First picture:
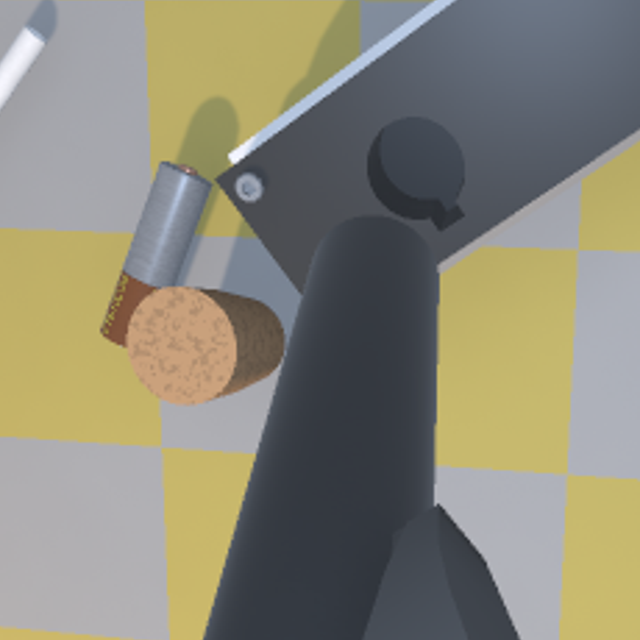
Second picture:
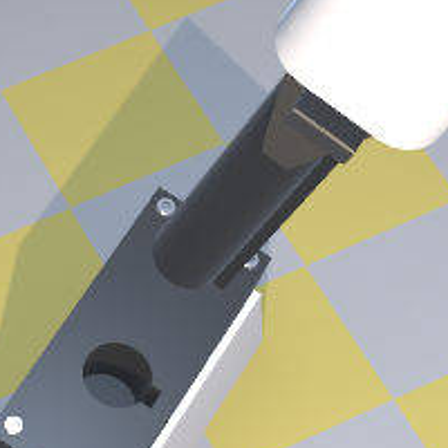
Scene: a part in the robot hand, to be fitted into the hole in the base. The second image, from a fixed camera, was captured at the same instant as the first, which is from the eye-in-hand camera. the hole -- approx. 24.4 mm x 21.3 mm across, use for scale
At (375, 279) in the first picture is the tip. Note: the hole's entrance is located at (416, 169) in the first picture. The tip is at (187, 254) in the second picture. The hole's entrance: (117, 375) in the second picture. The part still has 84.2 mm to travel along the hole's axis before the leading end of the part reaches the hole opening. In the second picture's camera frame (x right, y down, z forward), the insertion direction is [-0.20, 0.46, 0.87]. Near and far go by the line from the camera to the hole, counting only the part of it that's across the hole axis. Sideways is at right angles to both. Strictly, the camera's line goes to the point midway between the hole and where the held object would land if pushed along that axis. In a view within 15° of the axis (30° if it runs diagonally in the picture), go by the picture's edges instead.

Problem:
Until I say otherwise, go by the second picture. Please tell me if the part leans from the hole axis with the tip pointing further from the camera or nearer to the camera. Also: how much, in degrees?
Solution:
Further, 1°

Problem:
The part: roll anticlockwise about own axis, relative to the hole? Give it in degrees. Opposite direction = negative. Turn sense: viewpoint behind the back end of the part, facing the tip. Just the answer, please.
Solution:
0

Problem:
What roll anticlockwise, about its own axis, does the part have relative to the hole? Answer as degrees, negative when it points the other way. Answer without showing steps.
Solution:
0

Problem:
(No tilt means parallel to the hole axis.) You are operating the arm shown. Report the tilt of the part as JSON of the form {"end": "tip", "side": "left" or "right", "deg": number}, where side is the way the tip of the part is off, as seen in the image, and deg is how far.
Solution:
{"end": "tip", "side": "left", "deg": 7}

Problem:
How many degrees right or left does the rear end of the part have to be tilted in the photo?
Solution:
7° left.

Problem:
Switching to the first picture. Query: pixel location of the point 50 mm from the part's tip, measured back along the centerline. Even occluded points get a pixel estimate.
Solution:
(352, 428)

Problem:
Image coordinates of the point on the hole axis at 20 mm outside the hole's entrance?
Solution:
(406, 186)

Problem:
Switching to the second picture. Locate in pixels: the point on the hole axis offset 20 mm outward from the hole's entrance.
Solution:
(130, 347)

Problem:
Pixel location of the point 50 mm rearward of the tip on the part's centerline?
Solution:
(251, 179)

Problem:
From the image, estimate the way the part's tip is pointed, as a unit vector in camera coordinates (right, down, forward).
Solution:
[-0.30, 0.39, 0.87]

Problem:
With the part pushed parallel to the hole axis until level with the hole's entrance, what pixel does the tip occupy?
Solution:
(125, 381)

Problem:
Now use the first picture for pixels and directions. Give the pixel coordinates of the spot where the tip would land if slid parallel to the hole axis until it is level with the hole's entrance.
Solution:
(422, 181)

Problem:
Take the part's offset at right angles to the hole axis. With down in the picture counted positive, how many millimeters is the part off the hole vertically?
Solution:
2.6 mm

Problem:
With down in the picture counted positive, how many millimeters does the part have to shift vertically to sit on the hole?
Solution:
-2.6 mm
